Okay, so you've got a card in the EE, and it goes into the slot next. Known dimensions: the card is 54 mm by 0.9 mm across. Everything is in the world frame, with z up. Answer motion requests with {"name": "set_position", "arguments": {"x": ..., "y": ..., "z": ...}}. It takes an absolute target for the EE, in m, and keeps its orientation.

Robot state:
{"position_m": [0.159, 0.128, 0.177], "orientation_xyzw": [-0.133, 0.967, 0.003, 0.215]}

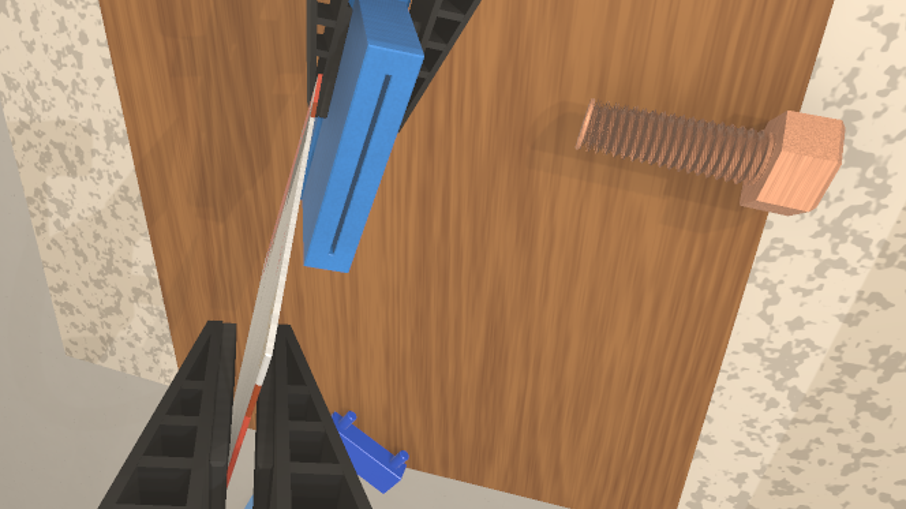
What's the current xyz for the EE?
[0.159, 0.128, 0.177]

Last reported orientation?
[-0.133, 0.967, 0.003, 0.215]
